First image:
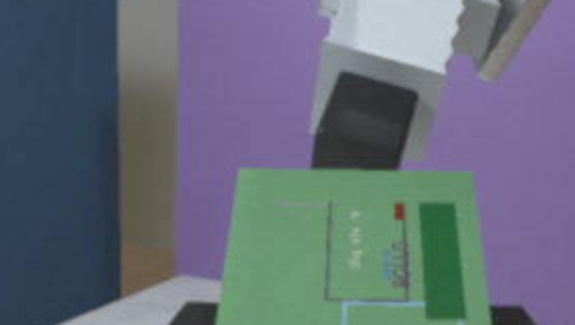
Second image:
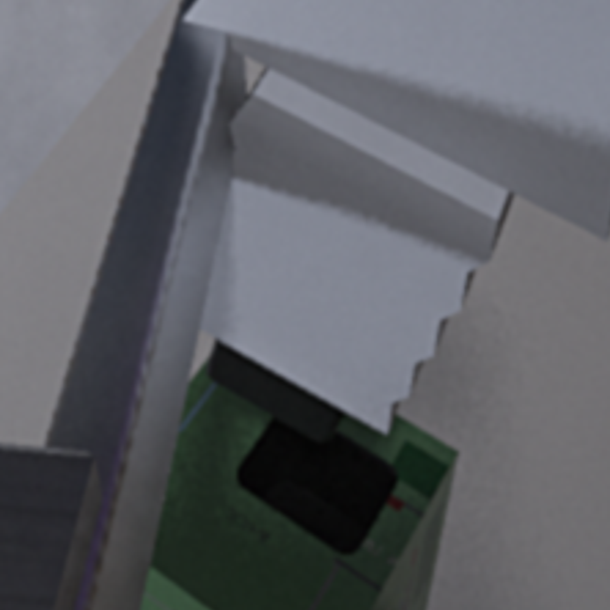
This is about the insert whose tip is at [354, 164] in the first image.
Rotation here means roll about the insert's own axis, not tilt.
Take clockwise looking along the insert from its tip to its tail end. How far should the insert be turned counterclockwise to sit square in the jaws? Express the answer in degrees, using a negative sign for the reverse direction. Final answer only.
-18

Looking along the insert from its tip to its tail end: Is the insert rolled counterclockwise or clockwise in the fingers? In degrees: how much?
counterclockwise, 18 degrees

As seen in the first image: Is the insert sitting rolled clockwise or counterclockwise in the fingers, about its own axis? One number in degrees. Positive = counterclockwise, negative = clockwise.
18
